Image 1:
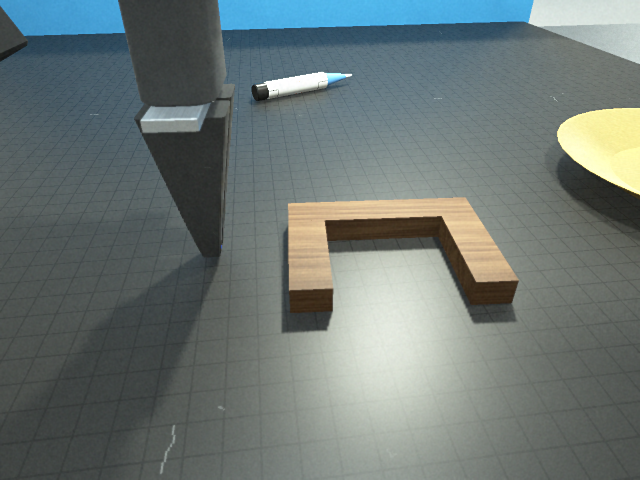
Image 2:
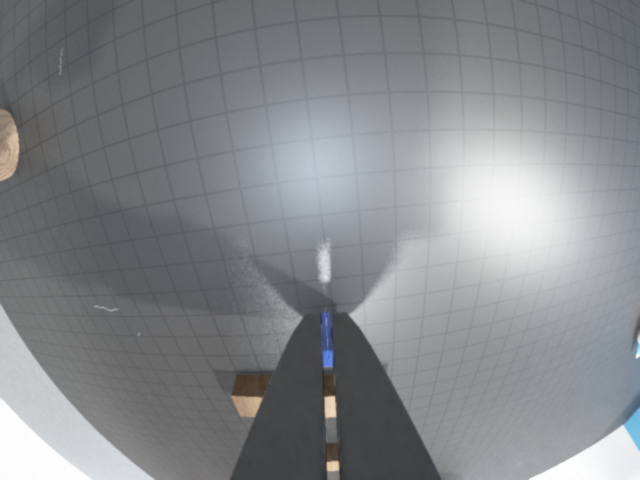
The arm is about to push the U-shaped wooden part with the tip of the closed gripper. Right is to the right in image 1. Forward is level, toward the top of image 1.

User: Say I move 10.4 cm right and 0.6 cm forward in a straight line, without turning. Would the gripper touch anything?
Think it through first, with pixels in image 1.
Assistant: Path of the gripper's tip: (213, 249) to (383, 243)
Height above the table: 0.4 cm to 0.4 cm
After 4.0 cm, a finger hits the U-shaped wooden part at (289, 233).
Answer: Yes
